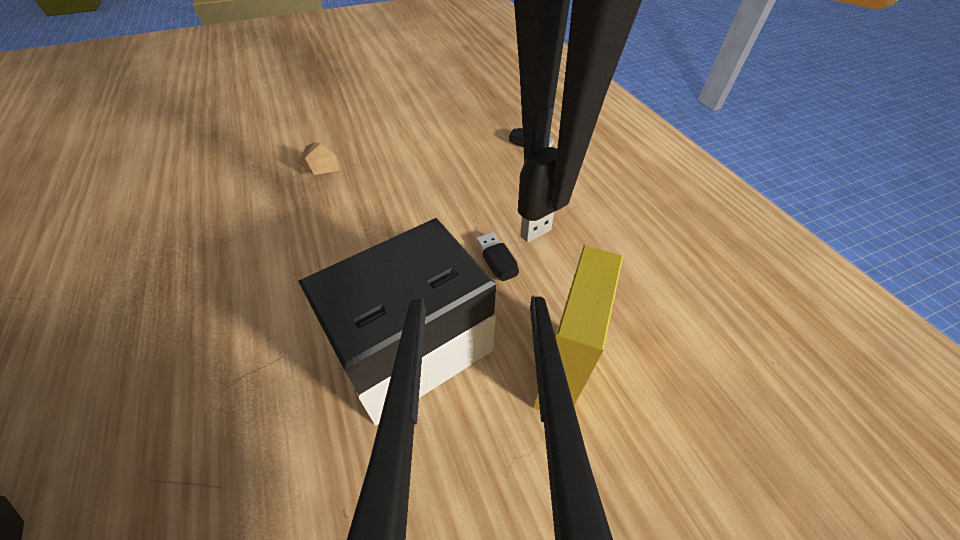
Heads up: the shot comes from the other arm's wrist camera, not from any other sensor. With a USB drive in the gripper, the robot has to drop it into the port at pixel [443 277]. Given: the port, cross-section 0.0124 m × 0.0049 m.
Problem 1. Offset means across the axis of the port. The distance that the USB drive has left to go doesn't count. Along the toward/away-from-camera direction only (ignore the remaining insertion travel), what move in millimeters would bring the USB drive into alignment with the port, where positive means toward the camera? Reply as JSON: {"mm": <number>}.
{"mm": 9.1}

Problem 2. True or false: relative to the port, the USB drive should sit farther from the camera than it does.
False

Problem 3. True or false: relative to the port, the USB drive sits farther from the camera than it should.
True

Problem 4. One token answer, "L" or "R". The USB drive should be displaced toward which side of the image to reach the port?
L

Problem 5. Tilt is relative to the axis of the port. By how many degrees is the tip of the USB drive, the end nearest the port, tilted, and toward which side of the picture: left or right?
2° to the right

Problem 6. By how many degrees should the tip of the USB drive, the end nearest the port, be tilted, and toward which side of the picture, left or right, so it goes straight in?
2° to the left

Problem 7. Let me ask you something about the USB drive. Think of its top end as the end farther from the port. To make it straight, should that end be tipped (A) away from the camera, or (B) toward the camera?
B
